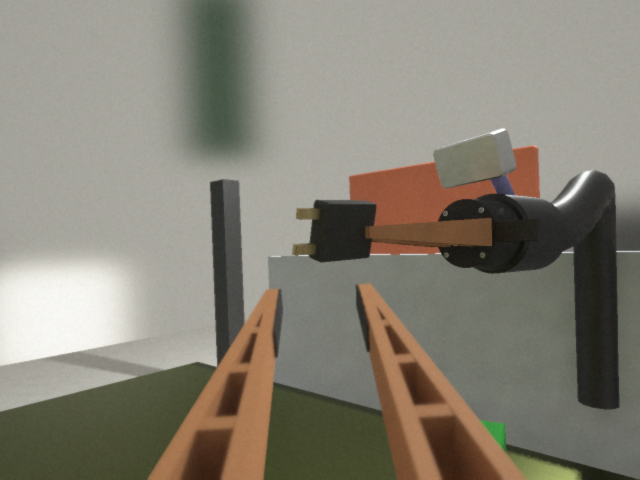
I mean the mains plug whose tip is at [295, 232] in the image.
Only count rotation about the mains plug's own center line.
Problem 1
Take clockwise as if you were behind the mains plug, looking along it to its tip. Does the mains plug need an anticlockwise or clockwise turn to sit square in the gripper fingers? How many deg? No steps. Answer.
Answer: 15° clockwise
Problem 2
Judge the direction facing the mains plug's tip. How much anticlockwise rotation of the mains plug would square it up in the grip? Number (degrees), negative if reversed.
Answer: 15
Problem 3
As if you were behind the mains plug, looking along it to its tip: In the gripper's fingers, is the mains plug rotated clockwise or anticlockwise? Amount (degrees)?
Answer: 15° anticlockwise
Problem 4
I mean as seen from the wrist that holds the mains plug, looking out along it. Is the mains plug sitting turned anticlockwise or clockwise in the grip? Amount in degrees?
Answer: 15° anticlockwise
